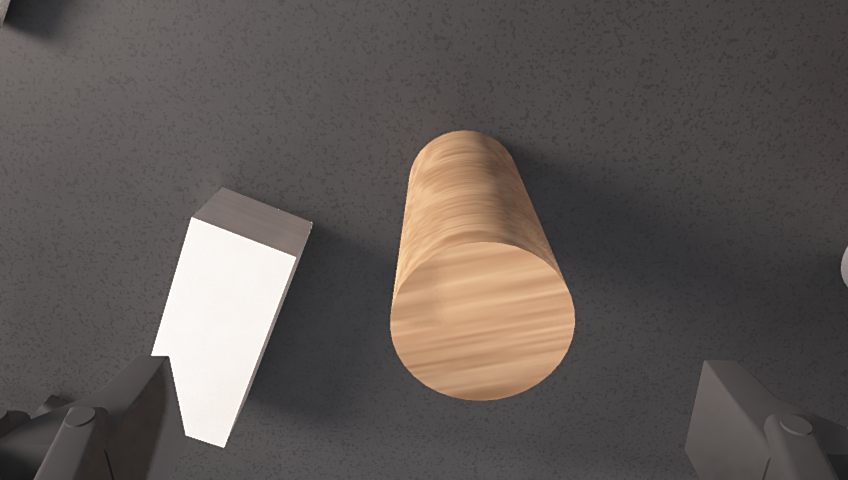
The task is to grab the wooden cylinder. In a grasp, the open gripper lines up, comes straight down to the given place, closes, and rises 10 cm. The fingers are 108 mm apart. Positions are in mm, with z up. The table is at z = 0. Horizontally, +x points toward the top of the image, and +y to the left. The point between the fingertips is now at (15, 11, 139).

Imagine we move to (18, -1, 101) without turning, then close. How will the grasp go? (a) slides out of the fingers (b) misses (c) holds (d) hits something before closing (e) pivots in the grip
c

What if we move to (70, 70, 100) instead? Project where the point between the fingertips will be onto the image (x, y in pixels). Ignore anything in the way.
(184, 107)

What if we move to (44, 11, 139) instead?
(435, 282)
